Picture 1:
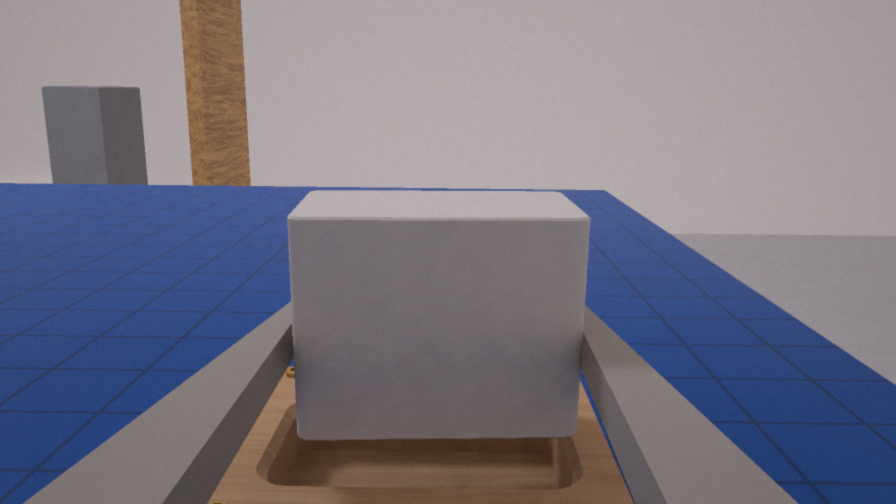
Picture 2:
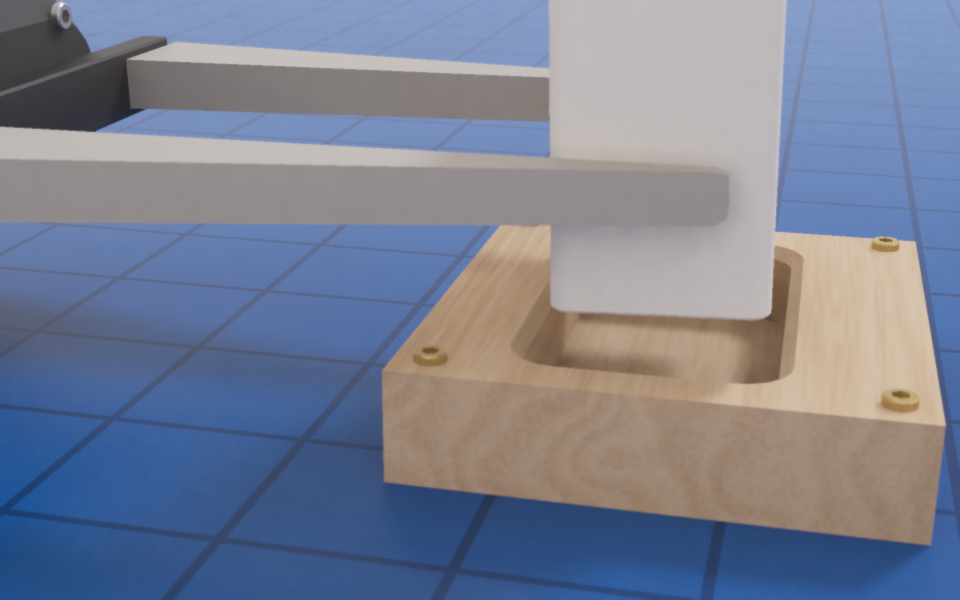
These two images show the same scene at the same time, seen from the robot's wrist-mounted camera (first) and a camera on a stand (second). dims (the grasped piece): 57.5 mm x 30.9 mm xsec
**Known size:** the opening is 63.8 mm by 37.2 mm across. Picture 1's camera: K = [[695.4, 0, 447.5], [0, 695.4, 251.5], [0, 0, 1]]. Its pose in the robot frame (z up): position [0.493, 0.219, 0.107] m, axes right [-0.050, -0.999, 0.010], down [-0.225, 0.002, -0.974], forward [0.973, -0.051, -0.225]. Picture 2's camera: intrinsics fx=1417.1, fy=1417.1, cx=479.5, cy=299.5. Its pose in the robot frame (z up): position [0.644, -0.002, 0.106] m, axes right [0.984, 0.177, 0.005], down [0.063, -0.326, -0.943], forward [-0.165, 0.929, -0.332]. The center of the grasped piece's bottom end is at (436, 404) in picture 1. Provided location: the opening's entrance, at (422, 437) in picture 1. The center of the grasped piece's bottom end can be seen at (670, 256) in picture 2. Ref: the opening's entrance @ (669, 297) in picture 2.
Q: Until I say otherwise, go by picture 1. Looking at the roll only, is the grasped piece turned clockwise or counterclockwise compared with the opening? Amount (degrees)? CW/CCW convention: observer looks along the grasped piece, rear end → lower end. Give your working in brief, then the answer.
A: Across its lower end, its midline runs from (308, 406) to (561, 403)
Matched to the opening, that would run from (310, 402) to (563, 406)
So it's rolled about 3° counterclockwise
Final answer: Counterclockwise, 3°
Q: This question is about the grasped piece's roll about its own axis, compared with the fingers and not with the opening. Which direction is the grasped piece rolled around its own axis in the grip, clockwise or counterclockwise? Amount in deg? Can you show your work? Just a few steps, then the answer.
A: Across its lower end, its midline runs from (308, 406) to (561, 403)
Square in the fingers, that would run from (310, 402) to (563, 407)
So it's rolled about 4° counterclockwise
Final answer: Counterclockwise, 4°
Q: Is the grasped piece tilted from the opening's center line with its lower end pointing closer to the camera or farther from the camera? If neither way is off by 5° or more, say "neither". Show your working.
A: If it were straight, the grasped piece would be seen about 65° from end-on
It's seen about 63° from end-on
Its rear end leans 65 - 63 = 2° closer to the camera, so its lower end points farther from the camera
Final answer: neither
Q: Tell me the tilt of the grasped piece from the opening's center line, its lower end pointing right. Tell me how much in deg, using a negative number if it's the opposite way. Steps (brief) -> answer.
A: Lower end at (436, 404)
30 mm back along its center line: (437, 276)
If it were straight, that would be at (437, 275)
The difference has a component of 0.2 px right
At about 4.69 px/mm, that's 0.2 / 4.69 = 0.0 mm
Its rear end leans asin(0.0 / 30) = 0° that way
Final answer: 0
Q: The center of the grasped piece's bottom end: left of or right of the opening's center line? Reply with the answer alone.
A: Right
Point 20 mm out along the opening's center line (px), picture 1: (422, 354)
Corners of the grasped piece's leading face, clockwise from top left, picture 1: (318, 377), (549, 375), (576, 437), (297, 440)
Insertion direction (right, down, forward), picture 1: [-0.01, 0.97, 0.22]
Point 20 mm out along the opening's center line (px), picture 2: (676, 177)
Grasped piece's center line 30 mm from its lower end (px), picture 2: (674, 66)
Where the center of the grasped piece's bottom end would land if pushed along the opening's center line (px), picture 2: (667, 303)
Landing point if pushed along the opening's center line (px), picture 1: (436, 437)
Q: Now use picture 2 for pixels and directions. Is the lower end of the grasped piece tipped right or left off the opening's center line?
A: Right
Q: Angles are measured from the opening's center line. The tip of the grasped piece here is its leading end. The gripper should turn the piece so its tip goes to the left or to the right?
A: So the tip goes to the left.
